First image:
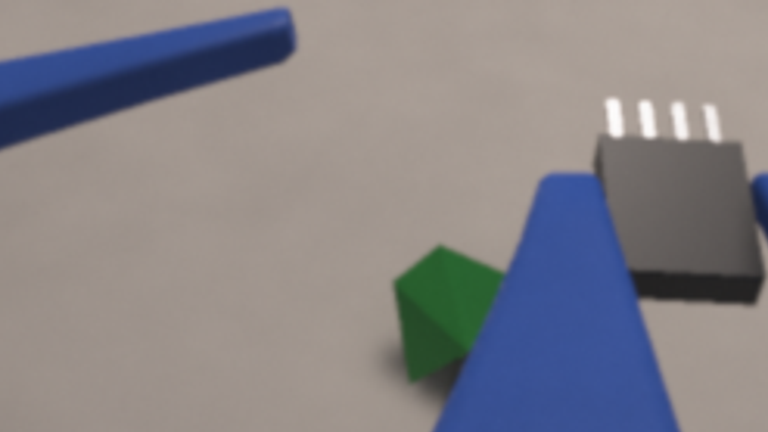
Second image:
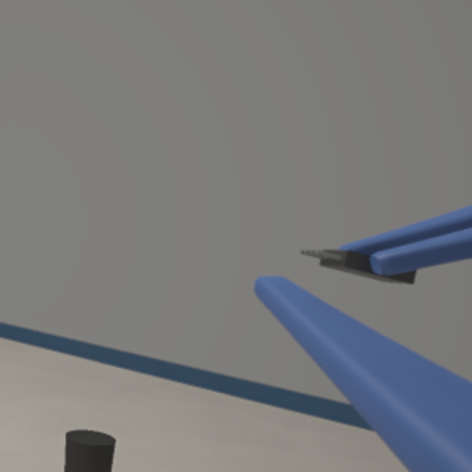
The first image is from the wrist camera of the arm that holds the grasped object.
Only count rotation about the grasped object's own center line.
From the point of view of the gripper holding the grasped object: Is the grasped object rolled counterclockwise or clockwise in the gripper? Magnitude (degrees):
Clockwise, 5°
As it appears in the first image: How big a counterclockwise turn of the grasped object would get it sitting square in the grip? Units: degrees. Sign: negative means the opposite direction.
5
